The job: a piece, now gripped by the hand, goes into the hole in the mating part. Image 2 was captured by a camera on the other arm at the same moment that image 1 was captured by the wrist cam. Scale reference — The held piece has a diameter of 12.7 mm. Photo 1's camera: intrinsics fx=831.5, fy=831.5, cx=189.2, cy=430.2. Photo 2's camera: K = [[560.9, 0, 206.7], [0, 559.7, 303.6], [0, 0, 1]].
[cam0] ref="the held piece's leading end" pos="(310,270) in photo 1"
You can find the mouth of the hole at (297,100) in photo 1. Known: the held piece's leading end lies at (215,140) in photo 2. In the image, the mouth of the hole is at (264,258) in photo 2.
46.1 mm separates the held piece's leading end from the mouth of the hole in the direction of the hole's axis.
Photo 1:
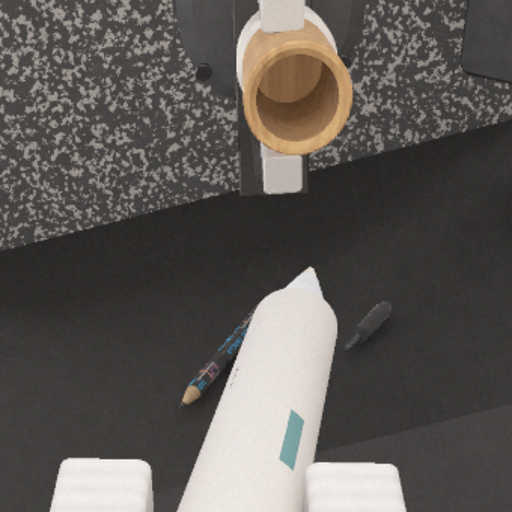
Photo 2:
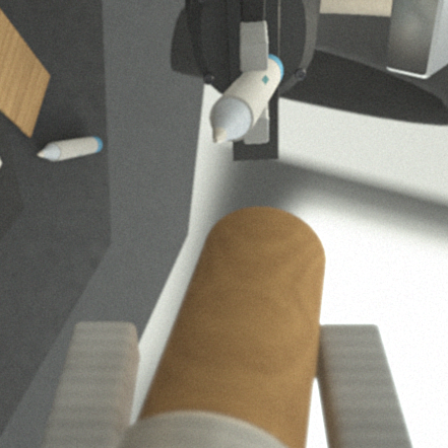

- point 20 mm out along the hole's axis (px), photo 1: (304,121)
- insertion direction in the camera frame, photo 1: [0.05, -0.53, 0.84]
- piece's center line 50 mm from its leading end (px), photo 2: (246,98)
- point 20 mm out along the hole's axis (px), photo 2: (278,200)
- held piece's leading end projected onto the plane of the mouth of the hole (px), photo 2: (164,249)
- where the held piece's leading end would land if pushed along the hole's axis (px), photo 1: (294,192)
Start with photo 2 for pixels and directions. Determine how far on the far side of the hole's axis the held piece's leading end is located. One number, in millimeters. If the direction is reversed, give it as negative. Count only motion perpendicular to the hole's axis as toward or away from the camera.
5.9
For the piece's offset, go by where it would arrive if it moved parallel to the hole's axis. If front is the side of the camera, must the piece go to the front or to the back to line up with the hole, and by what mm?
To the front, 5.9 mm.
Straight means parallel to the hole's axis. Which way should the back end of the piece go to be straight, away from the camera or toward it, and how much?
Toward the camera, 10 degrees.
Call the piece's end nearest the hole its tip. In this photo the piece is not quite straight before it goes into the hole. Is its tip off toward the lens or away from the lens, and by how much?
Toward the lens, 10°
